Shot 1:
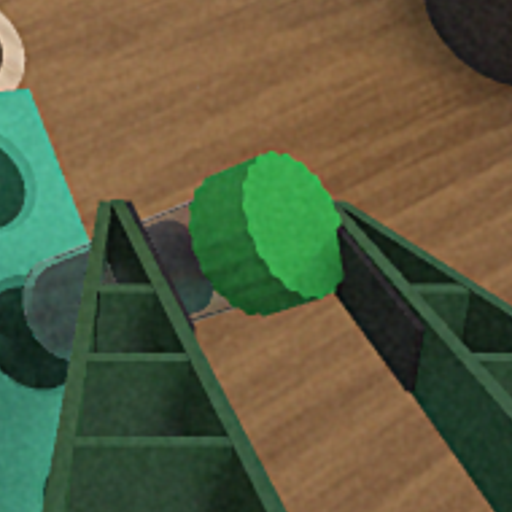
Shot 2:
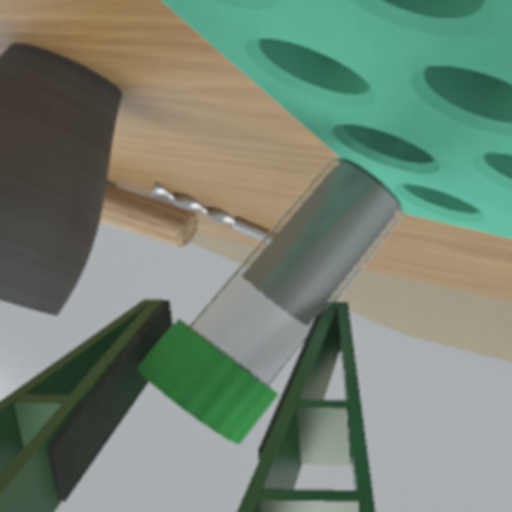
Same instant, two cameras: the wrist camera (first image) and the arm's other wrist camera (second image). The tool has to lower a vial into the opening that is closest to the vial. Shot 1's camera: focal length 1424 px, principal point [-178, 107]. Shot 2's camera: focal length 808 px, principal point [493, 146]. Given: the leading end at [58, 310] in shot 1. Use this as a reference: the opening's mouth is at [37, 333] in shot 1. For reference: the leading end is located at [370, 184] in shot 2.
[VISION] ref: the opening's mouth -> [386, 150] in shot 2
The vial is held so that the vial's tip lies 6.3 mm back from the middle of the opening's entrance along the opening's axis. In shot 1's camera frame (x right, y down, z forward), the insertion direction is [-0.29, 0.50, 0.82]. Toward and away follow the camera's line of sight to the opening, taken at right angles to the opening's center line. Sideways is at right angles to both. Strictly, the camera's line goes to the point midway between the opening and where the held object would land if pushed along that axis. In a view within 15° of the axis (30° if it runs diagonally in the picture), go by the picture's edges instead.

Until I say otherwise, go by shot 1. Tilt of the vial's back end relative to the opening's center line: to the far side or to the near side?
Far side
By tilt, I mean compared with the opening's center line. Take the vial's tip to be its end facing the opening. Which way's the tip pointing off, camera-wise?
Toward the camera.
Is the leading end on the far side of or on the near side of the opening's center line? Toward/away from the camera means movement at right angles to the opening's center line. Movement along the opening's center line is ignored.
Far side
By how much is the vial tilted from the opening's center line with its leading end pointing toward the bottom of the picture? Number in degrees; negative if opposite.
-15
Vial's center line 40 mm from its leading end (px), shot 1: [270, 233]
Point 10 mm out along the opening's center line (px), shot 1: [65, 308]
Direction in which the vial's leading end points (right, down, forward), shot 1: [-0.55, 0.35, 0.75]
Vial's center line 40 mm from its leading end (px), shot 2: [207, 383]
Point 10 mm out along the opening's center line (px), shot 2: [365, 203]
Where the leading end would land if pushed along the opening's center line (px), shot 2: [383, 151]
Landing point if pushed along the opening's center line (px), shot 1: [40, 326]
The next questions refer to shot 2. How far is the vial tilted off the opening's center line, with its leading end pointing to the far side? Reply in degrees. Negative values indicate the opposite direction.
1
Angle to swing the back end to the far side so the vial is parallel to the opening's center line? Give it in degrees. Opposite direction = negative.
1
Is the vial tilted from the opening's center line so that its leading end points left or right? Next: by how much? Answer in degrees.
Right, 18°
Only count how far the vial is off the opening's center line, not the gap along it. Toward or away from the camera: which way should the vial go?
Toward the camera
